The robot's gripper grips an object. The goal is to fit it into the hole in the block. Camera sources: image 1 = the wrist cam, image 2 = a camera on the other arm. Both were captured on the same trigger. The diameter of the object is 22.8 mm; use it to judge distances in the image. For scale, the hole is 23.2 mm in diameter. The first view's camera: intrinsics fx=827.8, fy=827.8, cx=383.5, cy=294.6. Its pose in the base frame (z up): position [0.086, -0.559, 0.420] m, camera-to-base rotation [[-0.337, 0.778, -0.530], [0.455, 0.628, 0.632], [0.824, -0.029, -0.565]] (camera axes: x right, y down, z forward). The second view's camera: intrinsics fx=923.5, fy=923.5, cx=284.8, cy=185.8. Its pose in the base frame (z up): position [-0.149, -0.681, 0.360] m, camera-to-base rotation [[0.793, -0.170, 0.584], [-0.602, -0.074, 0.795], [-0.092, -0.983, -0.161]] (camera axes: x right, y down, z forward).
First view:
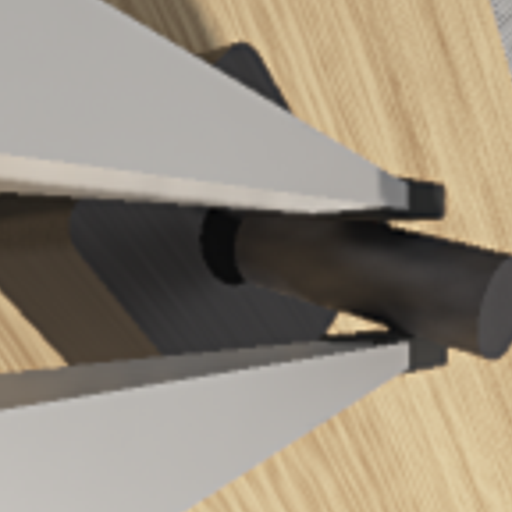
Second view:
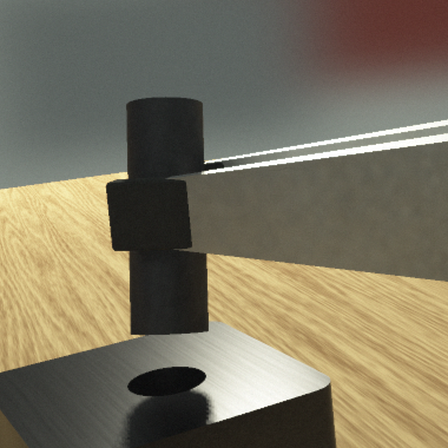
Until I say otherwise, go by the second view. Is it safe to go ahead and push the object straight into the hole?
Not yet. Swing the object's tail end 5° left and 15° to the near side, pivoting on its tip. Shift the object 2.5 mm left. Then guide it straight in.
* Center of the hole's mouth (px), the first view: [232, 242]
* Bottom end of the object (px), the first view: [267, 241]
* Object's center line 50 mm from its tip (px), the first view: [433, 288]
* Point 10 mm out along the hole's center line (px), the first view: [260, 239]
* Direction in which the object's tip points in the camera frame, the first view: [-0.81, -0.24, 0.54]
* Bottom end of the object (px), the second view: [169, 332]
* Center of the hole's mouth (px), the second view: [166, 380]
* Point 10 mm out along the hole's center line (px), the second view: [163, 348]
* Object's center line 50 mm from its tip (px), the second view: [166, 163]
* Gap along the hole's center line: 14.6 mm
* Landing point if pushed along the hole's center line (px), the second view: [175, 379]
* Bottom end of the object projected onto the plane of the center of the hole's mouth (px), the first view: [226, 245]
